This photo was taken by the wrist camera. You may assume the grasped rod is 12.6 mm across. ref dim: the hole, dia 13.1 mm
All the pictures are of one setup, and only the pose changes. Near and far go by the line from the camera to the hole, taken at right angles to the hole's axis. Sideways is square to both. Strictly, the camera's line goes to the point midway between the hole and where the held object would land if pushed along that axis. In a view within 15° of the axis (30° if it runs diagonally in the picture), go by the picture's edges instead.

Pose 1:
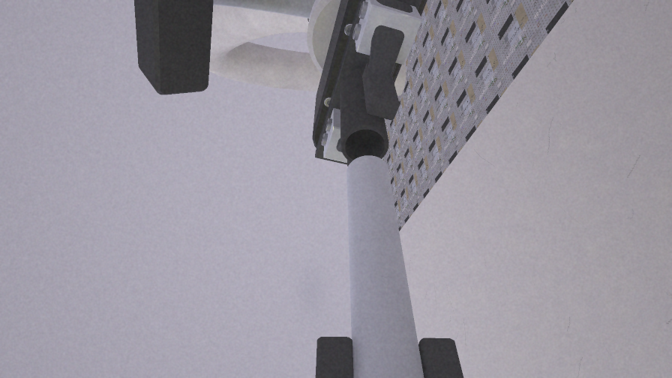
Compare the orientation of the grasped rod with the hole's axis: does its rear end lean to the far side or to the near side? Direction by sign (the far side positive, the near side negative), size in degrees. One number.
0
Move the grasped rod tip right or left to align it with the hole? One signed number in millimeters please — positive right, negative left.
0
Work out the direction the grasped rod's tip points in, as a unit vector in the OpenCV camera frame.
[0.00, -0.65, 0.76]
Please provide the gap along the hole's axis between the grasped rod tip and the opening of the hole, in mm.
14 mm

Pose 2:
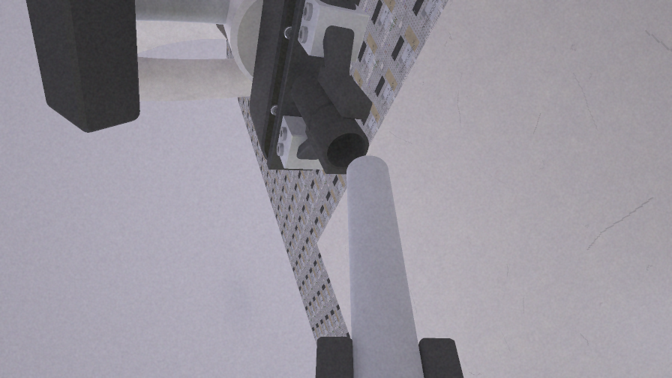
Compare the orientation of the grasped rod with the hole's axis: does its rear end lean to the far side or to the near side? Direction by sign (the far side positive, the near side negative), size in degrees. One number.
-9
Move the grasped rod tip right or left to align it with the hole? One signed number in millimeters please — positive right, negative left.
-2
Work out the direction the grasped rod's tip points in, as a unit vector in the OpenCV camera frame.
[0.00, -0.65, 0.76]
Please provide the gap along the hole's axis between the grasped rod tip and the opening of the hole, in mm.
12 mm

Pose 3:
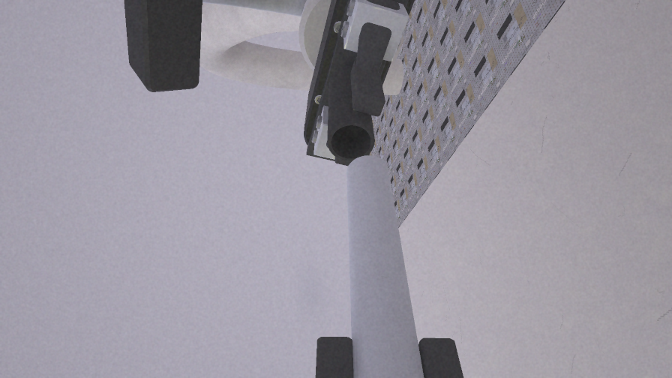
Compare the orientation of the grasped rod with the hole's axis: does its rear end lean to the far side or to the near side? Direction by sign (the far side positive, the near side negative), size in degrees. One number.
0
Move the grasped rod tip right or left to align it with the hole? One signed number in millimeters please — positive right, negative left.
-4
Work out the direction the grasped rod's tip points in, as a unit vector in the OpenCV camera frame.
[0.00, -0.65, 0.76]
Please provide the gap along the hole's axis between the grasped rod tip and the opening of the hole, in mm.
16 mm

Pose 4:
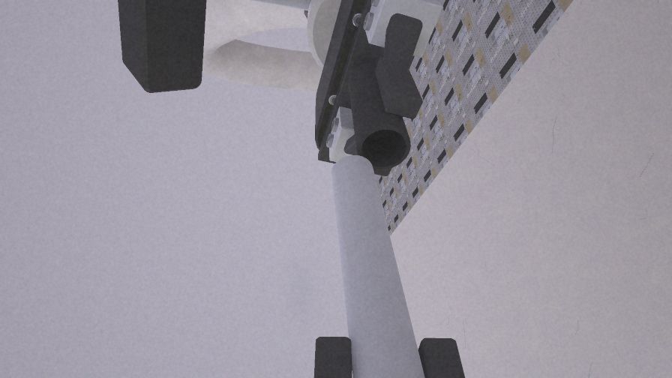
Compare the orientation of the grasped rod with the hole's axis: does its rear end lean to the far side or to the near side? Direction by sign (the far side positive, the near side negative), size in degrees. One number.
1
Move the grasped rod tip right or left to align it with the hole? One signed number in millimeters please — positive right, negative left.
10
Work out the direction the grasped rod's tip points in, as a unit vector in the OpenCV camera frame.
[-0.08, -0.65, 0.76]
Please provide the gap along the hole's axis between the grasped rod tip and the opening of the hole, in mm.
2 mm

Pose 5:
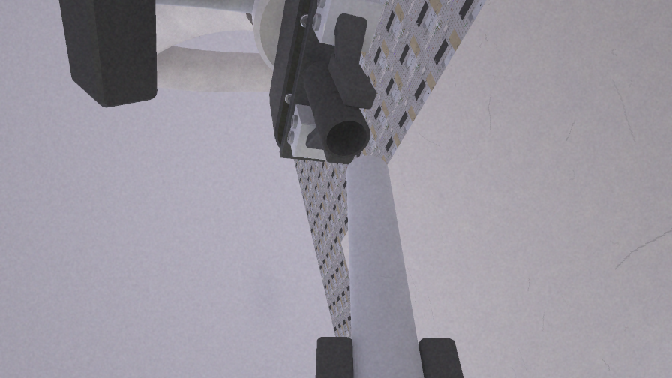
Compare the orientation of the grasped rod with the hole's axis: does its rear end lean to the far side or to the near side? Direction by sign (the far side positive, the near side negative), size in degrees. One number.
-5
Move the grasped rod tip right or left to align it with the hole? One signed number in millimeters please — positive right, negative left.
-2
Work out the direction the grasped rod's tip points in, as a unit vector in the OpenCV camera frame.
[0.00, -0.65, 0.76]
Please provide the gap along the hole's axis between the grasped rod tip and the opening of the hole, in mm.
13 mm

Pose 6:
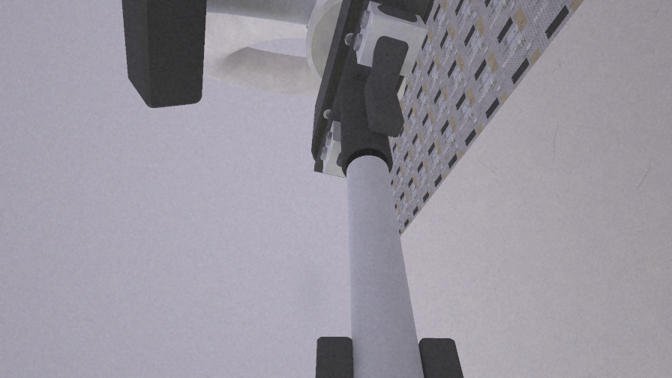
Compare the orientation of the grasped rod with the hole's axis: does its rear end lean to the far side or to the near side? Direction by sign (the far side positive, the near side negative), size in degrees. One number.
0
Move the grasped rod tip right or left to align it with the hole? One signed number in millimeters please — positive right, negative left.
0
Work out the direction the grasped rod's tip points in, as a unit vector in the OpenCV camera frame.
[0.00, -0.65, 0.76]
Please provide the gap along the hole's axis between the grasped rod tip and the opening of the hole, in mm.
3 mm

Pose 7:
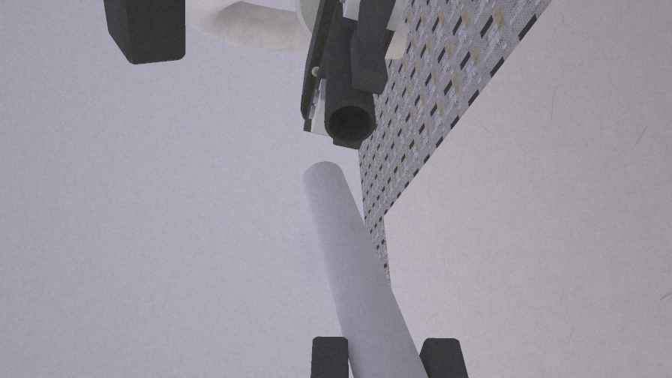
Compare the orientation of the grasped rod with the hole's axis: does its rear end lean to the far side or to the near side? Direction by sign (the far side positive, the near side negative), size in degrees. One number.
-7
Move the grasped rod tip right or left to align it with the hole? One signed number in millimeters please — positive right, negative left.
8
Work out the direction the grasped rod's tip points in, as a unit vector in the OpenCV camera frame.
[-0.23, -0.61, 0.76]
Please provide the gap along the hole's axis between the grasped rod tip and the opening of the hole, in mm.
13 mm

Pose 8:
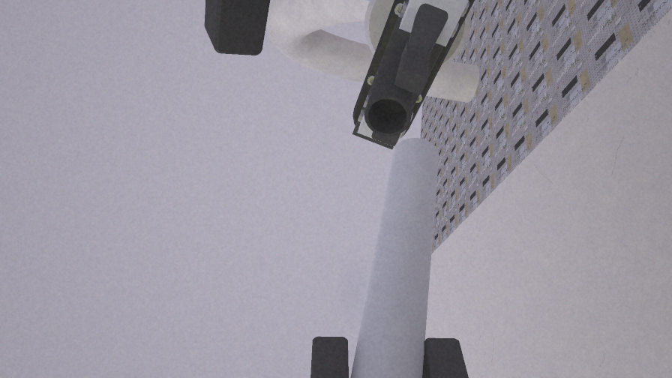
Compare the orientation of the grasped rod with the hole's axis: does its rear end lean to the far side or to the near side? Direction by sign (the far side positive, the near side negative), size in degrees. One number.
9
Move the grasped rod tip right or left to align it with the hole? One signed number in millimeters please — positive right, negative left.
-11
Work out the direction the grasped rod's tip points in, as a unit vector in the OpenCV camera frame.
[0.22, -0.74, 0.64]
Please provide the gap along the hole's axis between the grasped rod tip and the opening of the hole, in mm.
24 mm
